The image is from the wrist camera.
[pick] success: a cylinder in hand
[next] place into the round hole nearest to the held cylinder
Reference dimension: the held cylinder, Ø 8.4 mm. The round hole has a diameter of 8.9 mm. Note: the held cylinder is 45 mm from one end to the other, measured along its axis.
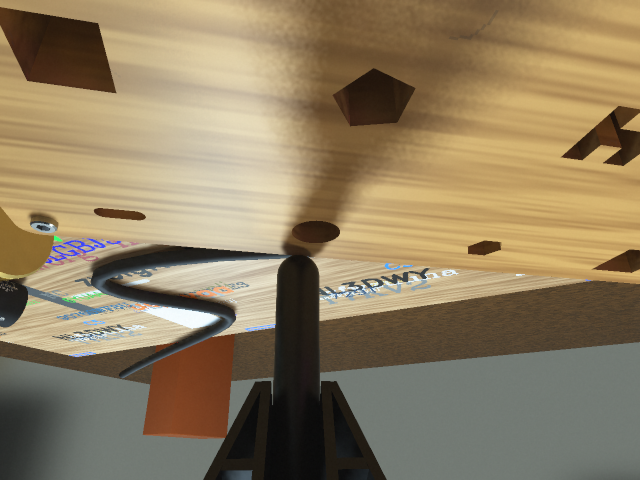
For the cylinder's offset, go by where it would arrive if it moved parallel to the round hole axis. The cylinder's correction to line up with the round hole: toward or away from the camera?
Toward

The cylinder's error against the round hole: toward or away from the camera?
Away

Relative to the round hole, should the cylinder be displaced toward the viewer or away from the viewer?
Toward the viewer

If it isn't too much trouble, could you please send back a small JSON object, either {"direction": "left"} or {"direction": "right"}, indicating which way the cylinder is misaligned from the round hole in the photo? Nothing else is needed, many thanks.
{"direction": "left"}

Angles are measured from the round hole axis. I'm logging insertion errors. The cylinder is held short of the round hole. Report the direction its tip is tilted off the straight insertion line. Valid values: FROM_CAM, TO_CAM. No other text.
TO_CAM

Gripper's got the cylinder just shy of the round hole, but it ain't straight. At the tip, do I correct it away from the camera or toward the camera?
Away

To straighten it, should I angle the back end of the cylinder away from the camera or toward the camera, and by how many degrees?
Toward the camera, 1.8 degrees
